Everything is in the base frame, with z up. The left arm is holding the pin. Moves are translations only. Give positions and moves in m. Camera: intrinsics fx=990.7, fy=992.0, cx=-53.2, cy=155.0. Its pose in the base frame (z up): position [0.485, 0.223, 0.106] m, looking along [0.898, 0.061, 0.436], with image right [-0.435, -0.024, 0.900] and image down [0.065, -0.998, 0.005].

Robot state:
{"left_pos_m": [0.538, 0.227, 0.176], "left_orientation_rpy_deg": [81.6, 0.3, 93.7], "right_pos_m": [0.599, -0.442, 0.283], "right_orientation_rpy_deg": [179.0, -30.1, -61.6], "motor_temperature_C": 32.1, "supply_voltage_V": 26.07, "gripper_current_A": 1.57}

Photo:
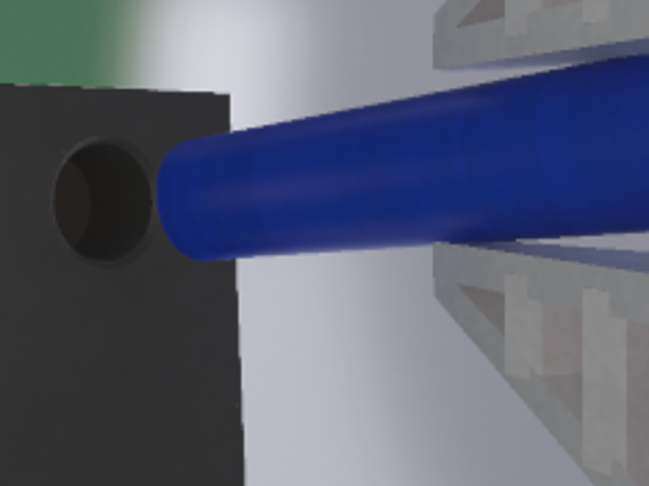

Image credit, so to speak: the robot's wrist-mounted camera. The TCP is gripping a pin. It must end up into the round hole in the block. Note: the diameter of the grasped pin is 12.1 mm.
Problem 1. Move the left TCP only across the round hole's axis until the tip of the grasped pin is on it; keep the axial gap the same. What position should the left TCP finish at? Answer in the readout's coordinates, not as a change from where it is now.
[0.538, 0.227, 0.172]

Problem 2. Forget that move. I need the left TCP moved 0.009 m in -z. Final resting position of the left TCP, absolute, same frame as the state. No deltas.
[0.538, 0.227, 0.167]
